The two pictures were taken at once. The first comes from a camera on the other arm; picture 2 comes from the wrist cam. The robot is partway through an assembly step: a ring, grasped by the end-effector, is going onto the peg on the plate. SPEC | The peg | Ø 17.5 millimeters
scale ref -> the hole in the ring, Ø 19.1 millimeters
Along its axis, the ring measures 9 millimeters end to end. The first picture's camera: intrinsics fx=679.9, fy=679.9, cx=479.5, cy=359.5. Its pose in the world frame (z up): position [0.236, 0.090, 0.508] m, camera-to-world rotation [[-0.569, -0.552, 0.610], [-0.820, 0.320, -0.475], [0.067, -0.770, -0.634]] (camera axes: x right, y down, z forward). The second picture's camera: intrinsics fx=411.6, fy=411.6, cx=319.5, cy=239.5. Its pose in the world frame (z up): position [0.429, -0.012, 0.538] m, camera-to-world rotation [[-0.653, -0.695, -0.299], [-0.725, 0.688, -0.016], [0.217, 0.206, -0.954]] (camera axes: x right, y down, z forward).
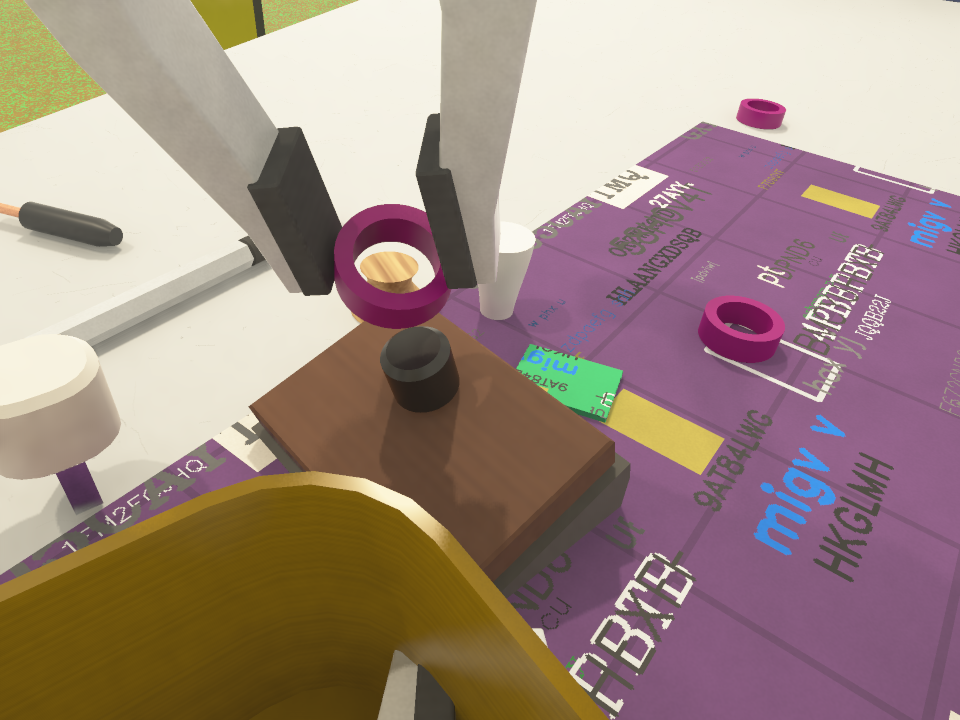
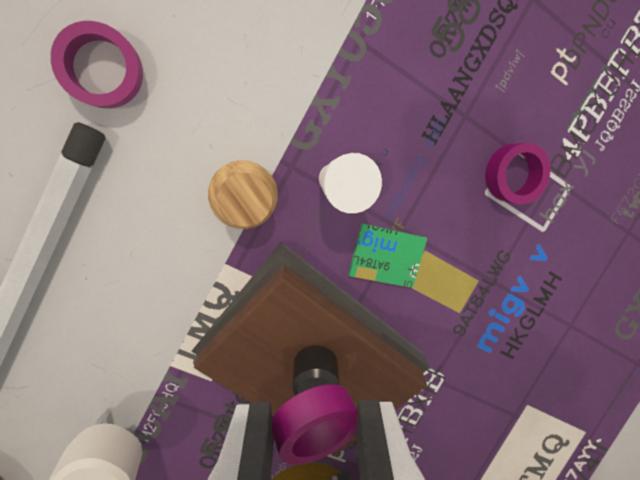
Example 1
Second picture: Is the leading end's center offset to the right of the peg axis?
no

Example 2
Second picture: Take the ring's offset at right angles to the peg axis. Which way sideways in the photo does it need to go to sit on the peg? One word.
right

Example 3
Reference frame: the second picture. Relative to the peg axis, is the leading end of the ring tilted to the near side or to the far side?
near side

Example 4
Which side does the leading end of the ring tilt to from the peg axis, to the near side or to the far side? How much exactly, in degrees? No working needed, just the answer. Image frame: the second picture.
13.9 deg to the near side

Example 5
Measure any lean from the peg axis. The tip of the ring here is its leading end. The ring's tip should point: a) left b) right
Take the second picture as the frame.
b

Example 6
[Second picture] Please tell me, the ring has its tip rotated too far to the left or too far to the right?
Too far to the left.

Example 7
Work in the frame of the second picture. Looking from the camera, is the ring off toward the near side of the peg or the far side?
Near side

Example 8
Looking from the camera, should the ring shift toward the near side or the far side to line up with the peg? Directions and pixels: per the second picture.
Far side
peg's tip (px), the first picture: (413, 347)
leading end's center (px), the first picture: (394, 276)
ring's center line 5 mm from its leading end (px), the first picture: (395, 265)
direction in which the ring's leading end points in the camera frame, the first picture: [-0.19, 0.40, 0.90]
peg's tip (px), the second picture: (316, 391)
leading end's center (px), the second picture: (310, 411)
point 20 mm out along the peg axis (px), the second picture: (317, 438)
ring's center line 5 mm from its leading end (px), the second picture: (316, 425)
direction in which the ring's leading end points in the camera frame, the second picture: [-0.37, -0.58, 0.72]
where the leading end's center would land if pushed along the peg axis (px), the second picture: (310, 374)
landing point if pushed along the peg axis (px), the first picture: (410, 323)

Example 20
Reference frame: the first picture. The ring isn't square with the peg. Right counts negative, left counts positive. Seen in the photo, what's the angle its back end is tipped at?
-13.7°

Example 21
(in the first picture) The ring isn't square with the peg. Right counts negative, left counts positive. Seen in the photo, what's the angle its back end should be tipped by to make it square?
13.7°
